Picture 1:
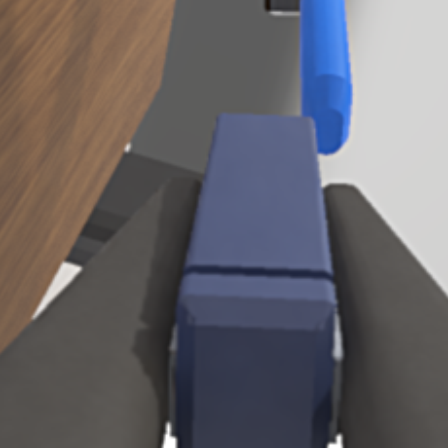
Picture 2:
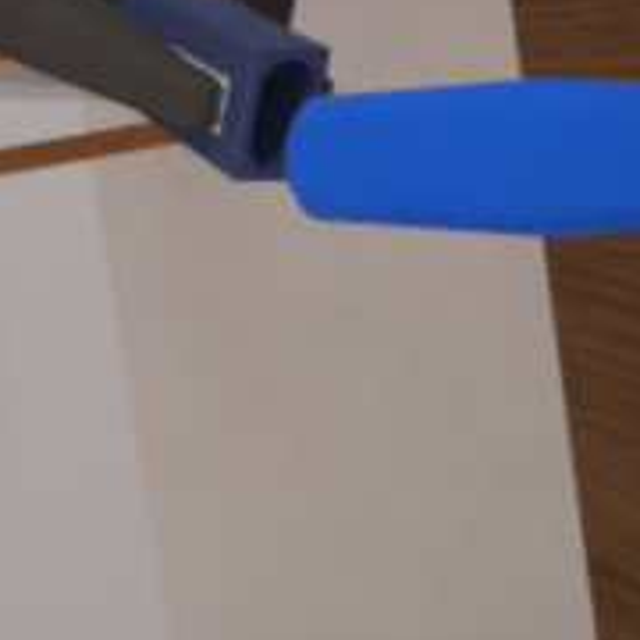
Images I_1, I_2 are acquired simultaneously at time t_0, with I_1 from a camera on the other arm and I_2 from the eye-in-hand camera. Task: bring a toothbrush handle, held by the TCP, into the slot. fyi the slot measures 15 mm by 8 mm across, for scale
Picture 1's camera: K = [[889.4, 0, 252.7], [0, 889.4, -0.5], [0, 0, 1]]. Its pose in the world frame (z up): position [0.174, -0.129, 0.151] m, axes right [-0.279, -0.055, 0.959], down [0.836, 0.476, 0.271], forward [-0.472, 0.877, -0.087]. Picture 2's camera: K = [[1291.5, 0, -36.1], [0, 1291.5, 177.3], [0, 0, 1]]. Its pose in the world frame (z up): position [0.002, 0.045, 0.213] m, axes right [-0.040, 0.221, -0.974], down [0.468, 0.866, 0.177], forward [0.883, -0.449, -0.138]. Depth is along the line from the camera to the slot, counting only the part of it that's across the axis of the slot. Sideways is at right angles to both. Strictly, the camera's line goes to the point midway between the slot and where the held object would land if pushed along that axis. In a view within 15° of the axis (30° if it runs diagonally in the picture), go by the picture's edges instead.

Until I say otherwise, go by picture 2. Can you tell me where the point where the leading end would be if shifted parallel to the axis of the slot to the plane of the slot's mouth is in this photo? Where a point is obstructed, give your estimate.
[224, 110]
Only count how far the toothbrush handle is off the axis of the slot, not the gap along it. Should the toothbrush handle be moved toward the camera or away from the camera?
away from the camera
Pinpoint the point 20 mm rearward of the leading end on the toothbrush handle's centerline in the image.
[416, 158]
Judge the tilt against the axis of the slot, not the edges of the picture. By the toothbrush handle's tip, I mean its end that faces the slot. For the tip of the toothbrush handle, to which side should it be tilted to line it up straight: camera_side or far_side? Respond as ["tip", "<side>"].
["tip", "camera_side"]
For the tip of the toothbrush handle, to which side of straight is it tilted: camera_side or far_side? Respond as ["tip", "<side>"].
["tip", "far_side"]
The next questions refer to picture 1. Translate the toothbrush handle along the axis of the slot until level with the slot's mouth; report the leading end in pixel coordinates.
[335, 185]
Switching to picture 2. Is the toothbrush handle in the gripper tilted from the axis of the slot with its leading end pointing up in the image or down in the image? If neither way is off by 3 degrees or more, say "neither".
down
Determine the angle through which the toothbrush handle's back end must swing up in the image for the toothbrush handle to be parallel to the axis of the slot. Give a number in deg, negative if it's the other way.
-18
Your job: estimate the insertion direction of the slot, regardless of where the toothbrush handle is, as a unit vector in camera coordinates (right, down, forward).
[-0.30, -0.35, 0.89]
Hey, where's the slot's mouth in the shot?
[282, 115]
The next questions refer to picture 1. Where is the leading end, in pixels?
[327, 132]
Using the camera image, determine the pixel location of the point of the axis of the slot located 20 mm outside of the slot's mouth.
[265, 130]
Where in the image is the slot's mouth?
[262, 188]
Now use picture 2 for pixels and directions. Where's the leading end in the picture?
[302, 158]
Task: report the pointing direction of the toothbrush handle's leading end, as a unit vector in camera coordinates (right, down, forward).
[-0.32, -0.01, 0.95]
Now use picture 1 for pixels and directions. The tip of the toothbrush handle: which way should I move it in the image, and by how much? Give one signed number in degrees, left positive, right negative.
-2°
